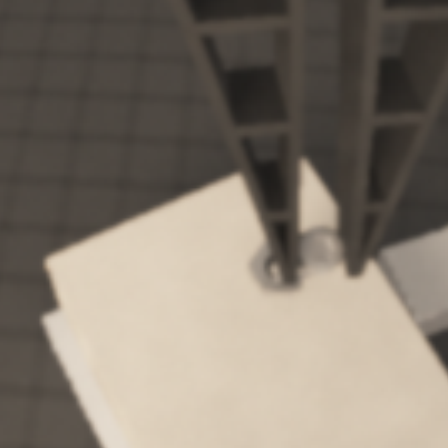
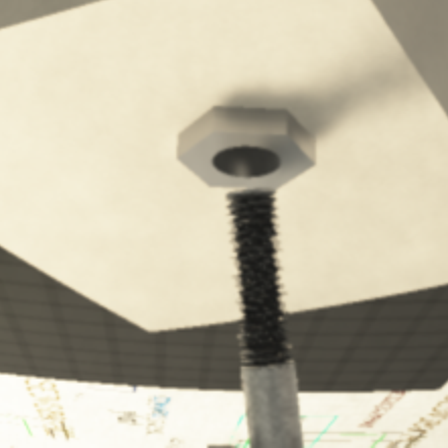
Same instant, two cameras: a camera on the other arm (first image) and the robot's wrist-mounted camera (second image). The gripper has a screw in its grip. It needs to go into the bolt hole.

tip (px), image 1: (283, 269)
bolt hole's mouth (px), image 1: (280, 265)
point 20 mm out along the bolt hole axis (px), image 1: (288, 223)
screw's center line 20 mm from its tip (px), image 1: (302, 259)
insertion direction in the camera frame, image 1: [-0.02, 0.40, 0.91]
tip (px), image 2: (250, 191)
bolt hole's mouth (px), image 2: (246, 162)
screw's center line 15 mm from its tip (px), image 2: (263, 326)
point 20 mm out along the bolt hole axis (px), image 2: (247, 336)
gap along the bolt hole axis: 2 mm
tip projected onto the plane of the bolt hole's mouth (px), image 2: (250, 171)
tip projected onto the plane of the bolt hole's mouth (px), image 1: (282, 274)
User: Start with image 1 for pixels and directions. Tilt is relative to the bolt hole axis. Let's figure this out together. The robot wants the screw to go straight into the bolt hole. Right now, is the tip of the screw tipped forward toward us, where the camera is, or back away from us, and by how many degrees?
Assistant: Back away from us, 19 degrees.
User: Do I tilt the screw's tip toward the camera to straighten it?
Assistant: Yes.
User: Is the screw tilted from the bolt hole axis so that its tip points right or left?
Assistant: left
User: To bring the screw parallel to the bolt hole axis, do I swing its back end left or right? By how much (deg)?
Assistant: 9° left
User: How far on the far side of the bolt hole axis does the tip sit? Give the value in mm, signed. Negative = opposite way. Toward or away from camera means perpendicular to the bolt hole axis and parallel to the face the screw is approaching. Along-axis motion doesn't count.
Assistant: -2
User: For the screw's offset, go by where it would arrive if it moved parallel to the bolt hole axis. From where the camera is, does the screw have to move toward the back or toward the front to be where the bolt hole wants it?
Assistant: back
